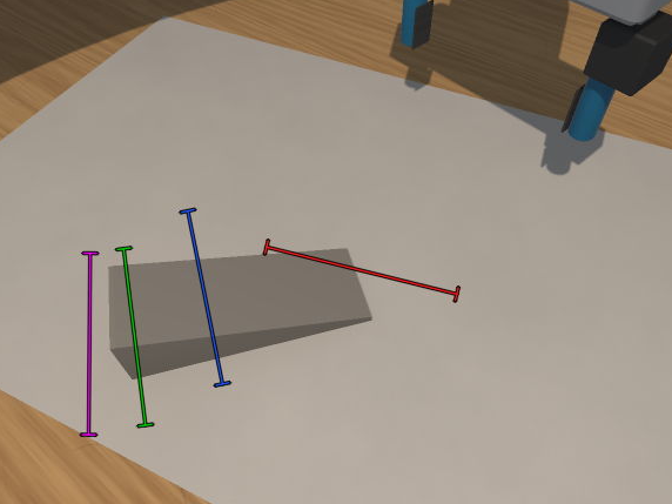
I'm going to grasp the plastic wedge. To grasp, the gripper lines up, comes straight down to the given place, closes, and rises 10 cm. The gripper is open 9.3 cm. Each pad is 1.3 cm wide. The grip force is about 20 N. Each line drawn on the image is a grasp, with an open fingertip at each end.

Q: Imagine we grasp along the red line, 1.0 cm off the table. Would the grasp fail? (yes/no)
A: yes
